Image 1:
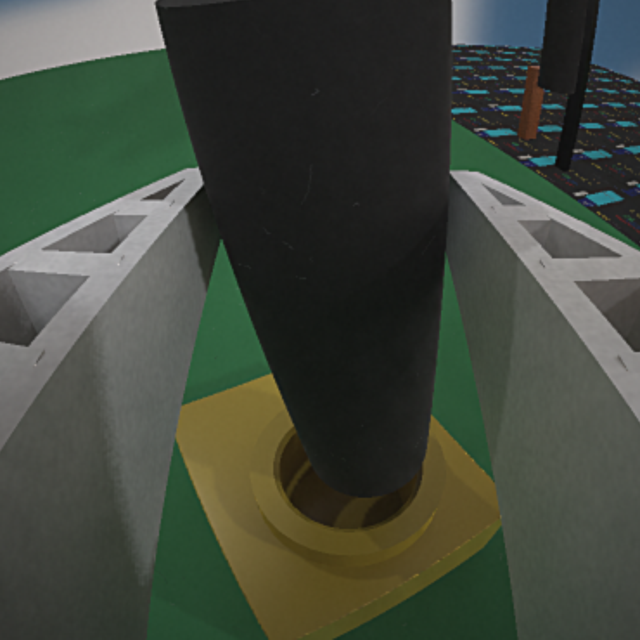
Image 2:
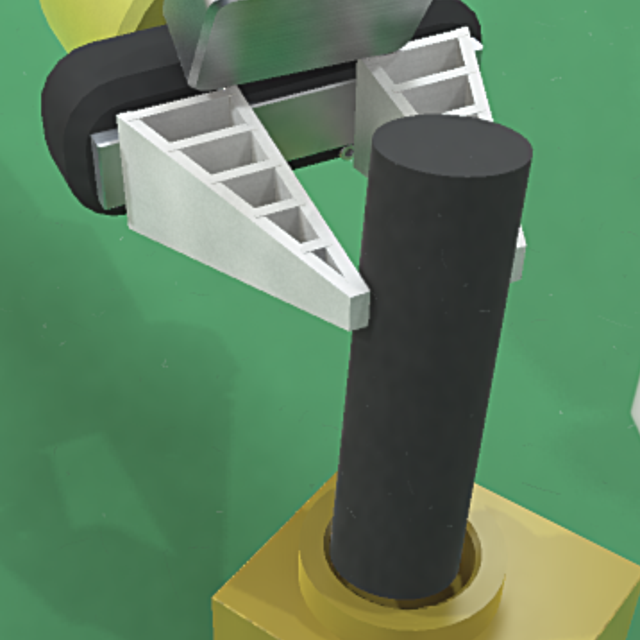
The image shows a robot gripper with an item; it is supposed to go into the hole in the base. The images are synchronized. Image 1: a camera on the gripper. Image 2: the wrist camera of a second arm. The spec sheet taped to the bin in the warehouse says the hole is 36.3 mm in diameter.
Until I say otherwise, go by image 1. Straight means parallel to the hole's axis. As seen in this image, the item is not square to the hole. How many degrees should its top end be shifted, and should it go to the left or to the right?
6 degrees, to the right

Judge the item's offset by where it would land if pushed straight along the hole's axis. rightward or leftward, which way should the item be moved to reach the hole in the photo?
leftward

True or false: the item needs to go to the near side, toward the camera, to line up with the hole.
True

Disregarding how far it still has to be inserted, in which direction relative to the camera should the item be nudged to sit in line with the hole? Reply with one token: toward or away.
toward

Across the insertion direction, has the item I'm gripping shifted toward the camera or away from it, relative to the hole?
It has shifted away from the camera.

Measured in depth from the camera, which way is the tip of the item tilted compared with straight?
Away from the camera

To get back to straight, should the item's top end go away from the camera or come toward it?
Away
